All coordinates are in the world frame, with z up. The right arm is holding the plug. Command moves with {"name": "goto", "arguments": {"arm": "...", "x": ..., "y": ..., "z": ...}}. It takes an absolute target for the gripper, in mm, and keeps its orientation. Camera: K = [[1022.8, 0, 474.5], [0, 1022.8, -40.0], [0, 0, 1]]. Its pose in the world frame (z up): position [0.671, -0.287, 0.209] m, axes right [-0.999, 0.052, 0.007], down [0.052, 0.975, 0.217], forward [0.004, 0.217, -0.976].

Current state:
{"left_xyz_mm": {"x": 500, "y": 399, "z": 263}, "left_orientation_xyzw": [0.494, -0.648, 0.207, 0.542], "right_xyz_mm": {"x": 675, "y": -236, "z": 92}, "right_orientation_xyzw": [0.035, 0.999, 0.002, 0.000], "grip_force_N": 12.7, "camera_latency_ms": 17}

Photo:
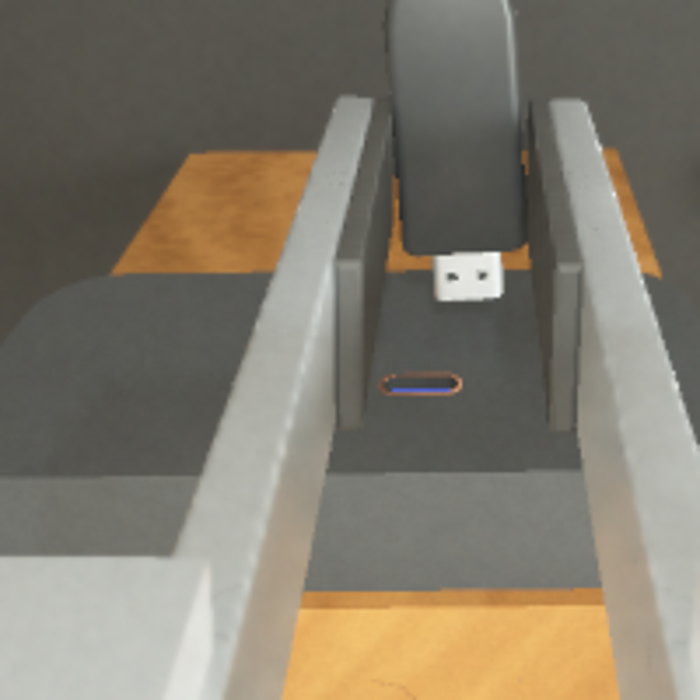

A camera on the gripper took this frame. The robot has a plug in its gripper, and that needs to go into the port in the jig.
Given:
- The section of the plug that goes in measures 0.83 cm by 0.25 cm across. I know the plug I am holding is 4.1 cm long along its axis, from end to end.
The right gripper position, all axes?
{"x": 675, "y": -236, "z": 92}

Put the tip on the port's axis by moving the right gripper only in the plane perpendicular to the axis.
{"name": "goto", "arguments": {"arm": "right", "x": 681, "y": -236, "z": 99}}

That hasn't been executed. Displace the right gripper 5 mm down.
{"name": "goto", "arguments": {"arm": "right", "x": 675, "y": -236, "z": 87}}
